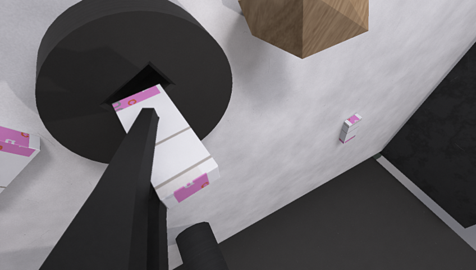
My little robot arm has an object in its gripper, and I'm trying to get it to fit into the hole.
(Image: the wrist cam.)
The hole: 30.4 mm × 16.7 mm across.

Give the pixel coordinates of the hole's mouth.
(140, 94)
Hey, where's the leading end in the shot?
(140, 100)
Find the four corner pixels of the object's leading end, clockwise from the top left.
(111, 103), (159, 83), (164, 98), (121, 118)
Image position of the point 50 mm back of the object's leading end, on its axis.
(183, 171)
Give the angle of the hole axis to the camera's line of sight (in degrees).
36 deg
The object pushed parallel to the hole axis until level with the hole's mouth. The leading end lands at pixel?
(138, 97)
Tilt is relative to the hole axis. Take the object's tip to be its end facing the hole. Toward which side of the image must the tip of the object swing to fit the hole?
Right
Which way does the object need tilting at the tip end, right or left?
Right
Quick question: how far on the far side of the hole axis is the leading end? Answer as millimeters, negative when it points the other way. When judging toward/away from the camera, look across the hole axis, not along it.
1
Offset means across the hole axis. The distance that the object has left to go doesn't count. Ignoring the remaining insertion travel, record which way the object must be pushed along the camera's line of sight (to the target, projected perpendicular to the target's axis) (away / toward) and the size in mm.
Toward, 1 mm
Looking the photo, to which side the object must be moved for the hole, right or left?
Right
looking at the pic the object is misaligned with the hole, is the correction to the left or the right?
to the right
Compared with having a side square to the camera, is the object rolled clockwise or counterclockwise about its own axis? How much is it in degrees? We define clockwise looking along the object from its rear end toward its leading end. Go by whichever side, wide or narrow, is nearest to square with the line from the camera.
Clockwise, 3 deg
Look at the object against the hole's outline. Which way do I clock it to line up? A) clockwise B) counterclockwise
B
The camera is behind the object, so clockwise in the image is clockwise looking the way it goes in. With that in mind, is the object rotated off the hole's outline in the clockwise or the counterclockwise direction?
It's rotated off in the clockwise direction.
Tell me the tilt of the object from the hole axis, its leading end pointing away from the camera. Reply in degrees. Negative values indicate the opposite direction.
-3
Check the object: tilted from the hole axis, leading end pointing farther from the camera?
No
